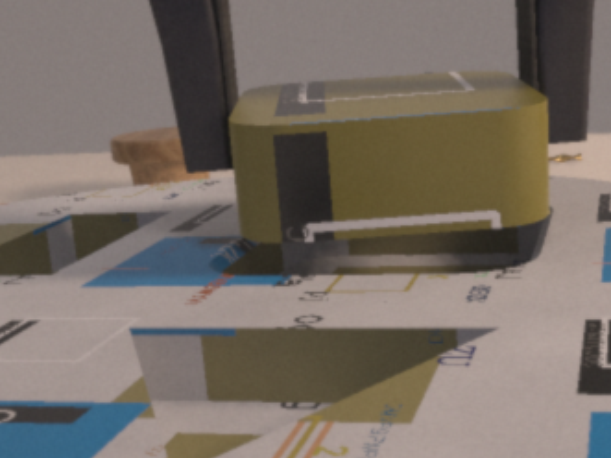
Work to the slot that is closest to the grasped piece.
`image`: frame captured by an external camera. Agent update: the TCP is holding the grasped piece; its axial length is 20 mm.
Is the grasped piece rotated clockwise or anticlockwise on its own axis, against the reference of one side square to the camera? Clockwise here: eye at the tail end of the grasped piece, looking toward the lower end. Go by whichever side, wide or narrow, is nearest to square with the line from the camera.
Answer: Anticlockwise

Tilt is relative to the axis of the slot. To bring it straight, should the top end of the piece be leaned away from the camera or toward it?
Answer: Lean it 2 degrees away from the camera.

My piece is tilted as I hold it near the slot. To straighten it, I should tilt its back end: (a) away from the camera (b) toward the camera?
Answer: a

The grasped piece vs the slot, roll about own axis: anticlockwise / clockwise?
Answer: Anticlockwise

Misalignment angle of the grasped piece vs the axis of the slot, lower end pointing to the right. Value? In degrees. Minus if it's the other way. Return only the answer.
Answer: -1
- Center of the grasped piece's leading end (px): (388, 198)
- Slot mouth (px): (390, 233)
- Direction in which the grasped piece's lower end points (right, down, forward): [0.06, 0.96, 0.26]

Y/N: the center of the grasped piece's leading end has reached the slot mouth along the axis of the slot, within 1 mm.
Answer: No
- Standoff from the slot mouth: 6.6 mm
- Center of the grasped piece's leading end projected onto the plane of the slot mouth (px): (390, 231)
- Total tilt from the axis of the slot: 3°
